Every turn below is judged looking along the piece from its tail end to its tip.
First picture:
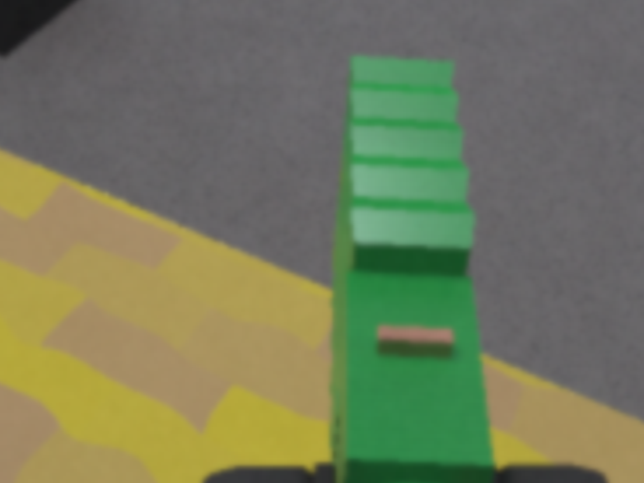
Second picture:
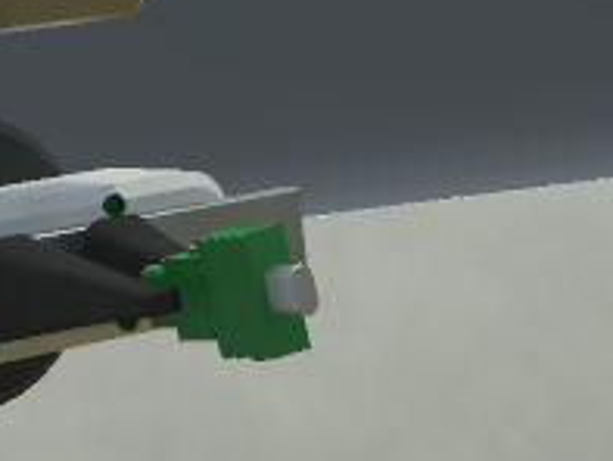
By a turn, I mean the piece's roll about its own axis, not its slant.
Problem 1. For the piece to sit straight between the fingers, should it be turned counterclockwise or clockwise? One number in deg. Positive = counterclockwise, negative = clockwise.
4
